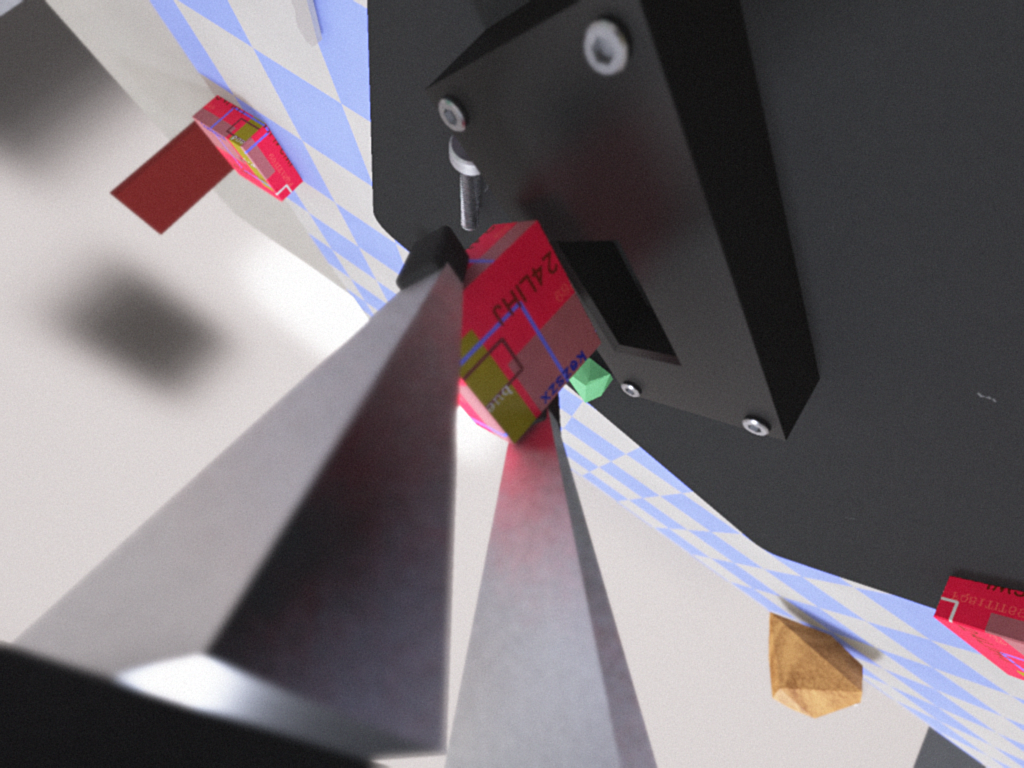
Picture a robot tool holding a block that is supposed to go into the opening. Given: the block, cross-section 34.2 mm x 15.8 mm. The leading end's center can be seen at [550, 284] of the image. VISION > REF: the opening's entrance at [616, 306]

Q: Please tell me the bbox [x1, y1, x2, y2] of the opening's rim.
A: [552, 246, 674, 361]

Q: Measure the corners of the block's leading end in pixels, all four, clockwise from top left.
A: [497, 225], [538, 220], [600, 339], [559, 332]

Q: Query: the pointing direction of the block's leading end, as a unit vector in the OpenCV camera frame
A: [0.64, -0.71, 0.29]

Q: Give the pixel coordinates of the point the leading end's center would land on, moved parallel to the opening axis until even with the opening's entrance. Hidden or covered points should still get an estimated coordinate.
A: [562, 268]

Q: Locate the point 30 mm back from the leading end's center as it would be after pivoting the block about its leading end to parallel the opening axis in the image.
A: [473, 382]

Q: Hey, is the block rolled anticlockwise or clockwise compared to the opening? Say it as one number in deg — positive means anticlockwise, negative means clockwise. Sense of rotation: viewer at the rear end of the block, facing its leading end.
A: 2

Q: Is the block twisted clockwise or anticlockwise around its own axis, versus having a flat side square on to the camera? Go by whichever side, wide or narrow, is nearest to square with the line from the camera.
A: Clockwise

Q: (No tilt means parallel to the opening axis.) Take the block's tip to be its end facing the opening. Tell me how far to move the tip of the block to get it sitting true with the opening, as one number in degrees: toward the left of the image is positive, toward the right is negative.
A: 5°

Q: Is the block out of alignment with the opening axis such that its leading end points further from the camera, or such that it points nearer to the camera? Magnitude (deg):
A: Further, 3 degrees

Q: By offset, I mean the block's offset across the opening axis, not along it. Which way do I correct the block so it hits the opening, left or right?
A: right

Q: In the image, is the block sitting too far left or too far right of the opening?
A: Left
